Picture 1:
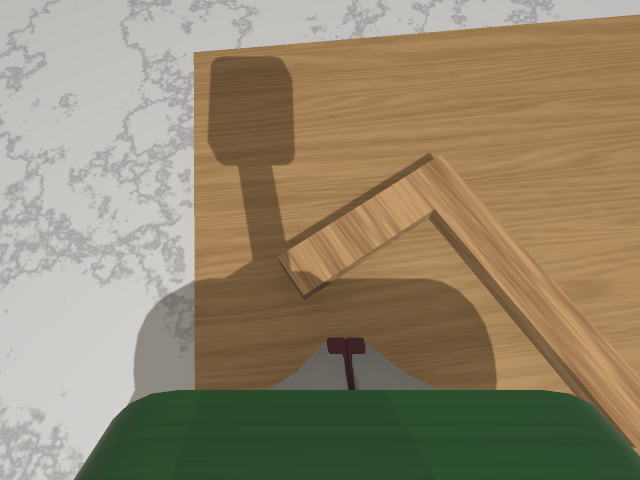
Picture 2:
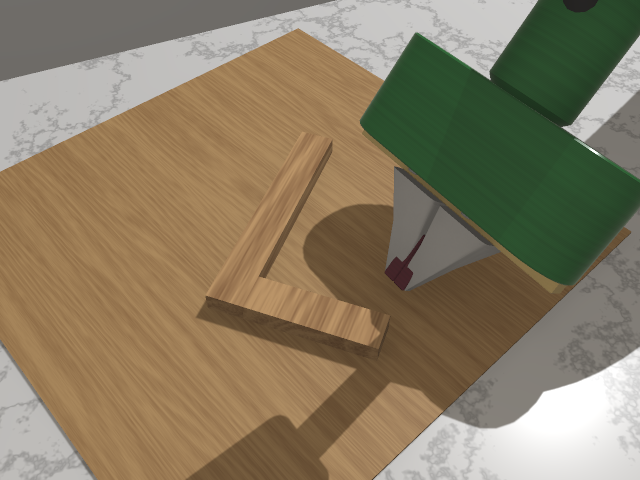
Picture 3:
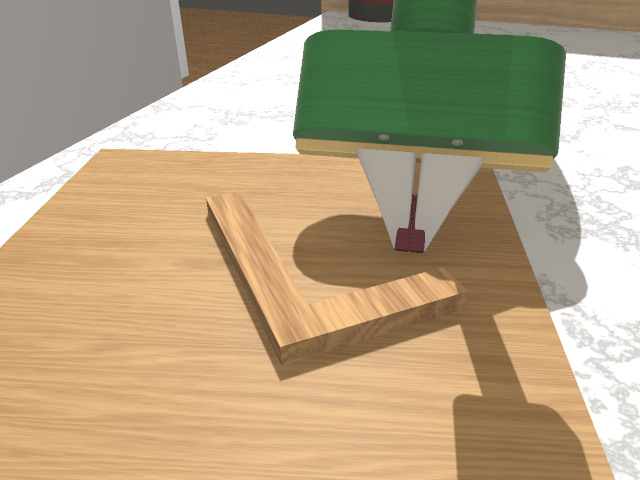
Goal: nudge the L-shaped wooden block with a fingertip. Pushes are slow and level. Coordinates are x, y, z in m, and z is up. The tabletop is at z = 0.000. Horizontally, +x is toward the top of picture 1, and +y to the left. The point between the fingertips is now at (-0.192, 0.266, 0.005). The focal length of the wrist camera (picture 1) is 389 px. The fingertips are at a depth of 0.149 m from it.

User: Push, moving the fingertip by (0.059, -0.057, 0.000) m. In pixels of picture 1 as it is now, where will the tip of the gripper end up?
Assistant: (471, 204)

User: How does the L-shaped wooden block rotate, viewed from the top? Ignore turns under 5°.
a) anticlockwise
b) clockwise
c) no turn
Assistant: b
